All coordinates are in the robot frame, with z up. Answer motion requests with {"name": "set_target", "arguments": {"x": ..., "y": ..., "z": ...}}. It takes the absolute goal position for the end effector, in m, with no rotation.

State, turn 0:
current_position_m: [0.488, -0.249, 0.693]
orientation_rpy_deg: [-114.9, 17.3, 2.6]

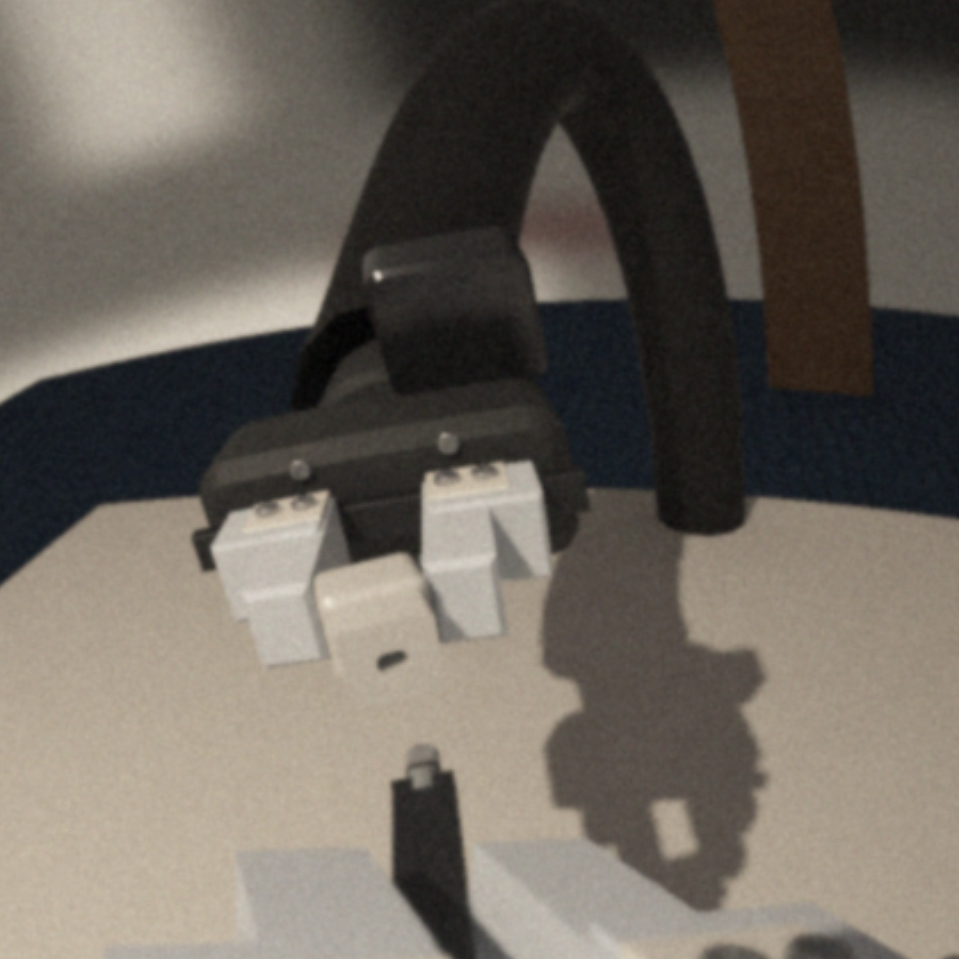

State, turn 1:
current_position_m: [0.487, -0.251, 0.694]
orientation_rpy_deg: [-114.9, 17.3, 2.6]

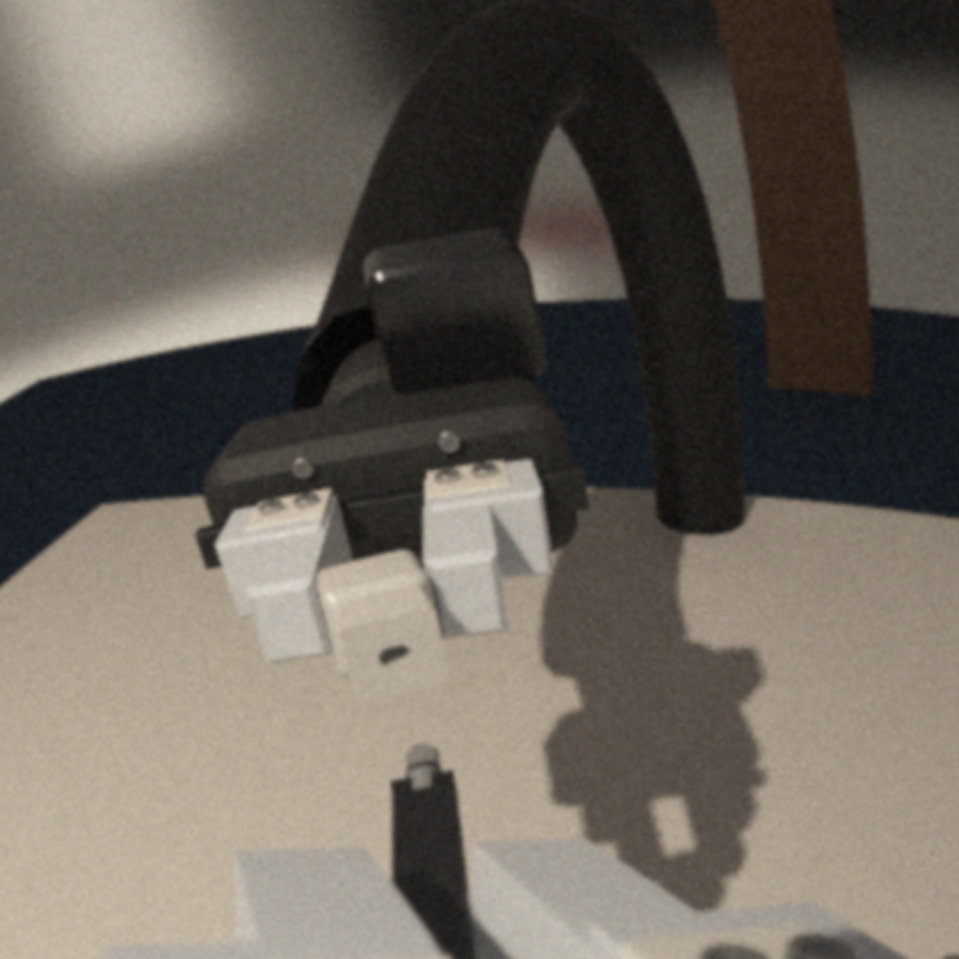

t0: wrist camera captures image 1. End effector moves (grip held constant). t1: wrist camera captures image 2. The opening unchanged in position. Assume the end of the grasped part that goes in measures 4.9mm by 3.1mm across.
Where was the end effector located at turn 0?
[0.488, -0.249, 0.693]
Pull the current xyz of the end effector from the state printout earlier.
[0.487, -0.251, 0.694]
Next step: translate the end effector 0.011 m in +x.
{"name": "set_target", "arguments": {"x": 0.498, "y": -0.251, "z": 0.694}}
